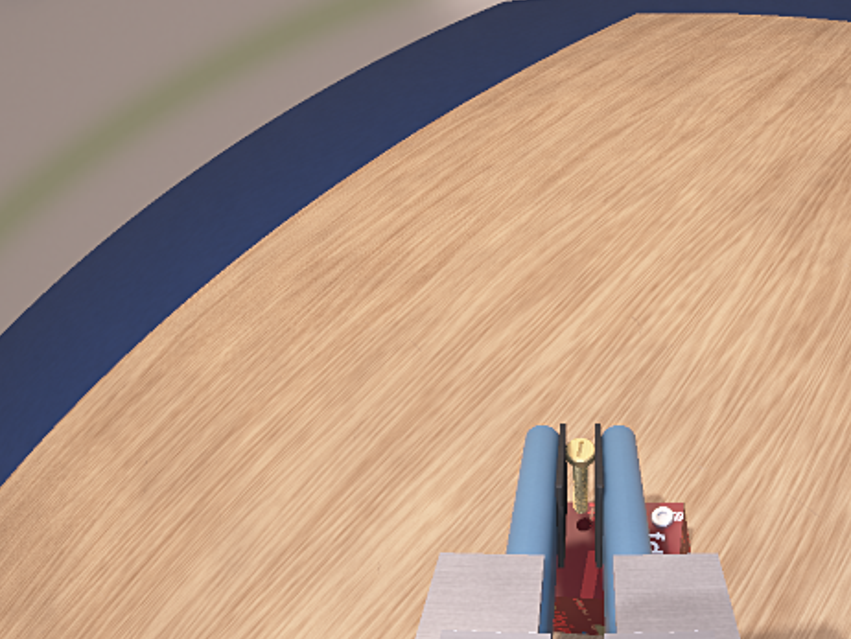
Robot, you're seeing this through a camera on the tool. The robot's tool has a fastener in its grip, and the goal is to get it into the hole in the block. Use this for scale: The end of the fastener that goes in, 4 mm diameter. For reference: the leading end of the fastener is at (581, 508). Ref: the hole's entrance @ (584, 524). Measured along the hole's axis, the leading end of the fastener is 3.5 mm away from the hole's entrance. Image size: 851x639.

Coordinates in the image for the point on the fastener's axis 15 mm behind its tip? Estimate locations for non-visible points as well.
(580, 478)

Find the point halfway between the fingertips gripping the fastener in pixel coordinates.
(580, 462)

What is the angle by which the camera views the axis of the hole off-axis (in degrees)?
34.1 deg

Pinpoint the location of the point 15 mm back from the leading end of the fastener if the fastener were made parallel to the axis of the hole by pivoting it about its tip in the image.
(568, 477)

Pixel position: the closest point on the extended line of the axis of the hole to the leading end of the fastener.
(581, 518)

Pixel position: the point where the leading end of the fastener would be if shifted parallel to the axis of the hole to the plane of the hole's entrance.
(583, 514)

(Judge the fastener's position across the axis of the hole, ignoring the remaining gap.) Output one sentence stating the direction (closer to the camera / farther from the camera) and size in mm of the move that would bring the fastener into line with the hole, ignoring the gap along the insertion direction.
Move it 3.3 mm closer to the camera.

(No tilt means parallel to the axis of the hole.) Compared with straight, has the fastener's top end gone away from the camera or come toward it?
Toward

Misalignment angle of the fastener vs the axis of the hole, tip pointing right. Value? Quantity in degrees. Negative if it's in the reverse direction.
-10.9

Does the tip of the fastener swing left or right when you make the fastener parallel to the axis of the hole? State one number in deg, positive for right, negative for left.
10.9

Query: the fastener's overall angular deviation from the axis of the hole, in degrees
12.1 deg
